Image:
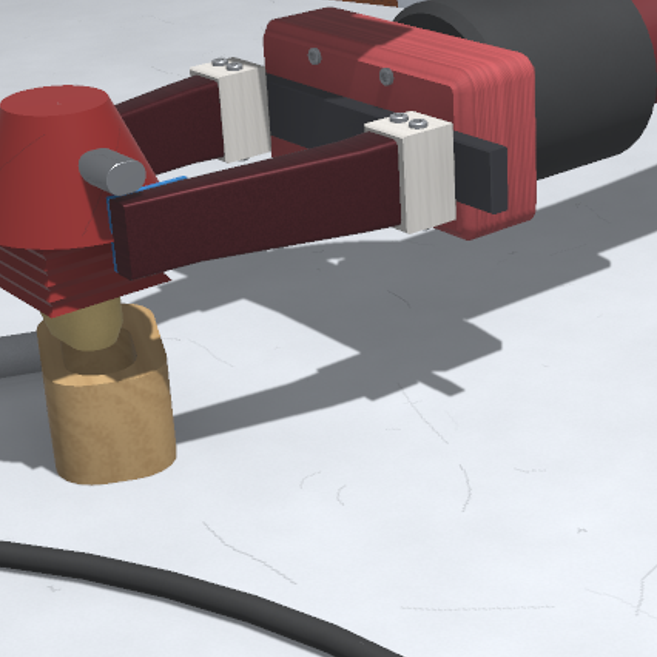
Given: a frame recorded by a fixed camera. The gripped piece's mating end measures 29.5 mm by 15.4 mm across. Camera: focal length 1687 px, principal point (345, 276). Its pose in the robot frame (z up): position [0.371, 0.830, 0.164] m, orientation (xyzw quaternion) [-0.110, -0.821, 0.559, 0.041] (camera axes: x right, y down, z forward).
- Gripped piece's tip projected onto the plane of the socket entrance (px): (85, 351)
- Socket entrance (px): (98, 349)

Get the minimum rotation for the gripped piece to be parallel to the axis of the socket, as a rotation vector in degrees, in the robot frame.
[0, 0, 0]
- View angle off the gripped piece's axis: 67°
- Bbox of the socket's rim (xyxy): [60, 325, 136, 375]
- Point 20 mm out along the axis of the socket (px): (89, 281)
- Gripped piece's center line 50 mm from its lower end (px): (61, 158)
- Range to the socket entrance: 46.1 cm
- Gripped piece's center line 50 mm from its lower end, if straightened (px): (61, 158)

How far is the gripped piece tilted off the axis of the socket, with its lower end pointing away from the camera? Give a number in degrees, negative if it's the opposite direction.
0

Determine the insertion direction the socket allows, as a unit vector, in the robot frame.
[0.00, 0.00, -1.00]

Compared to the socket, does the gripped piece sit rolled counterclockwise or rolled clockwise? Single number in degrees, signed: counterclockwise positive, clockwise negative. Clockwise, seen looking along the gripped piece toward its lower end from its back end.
24

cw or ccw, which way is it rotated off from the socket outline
ccw
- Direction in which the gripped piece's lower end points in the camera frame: [0.06, 0.93, 0.37]
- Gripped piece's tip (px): (83, 335)

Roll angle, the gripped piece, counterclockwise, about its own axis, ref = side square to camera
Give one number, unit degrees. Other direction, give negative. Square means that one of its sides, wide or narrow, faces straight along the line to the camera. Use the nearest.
26
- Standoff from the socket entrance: 5 mm
